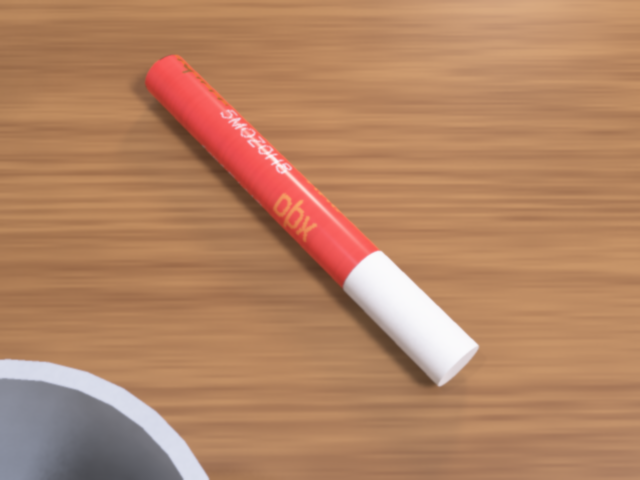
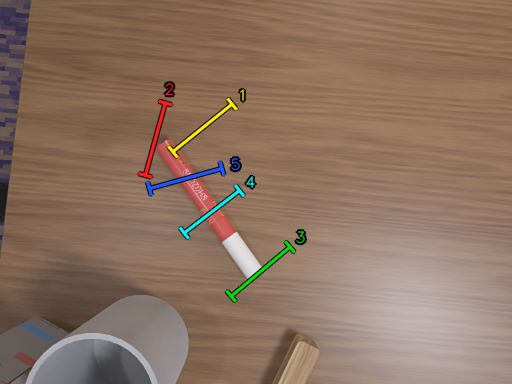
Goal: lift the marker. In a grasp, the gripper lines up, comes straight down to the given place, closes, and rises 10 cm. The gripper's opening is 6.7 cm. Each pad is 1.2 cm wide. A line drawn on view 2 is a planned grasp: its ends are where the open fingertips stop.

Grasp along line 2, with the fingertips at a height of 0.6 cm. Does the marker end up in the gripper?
No
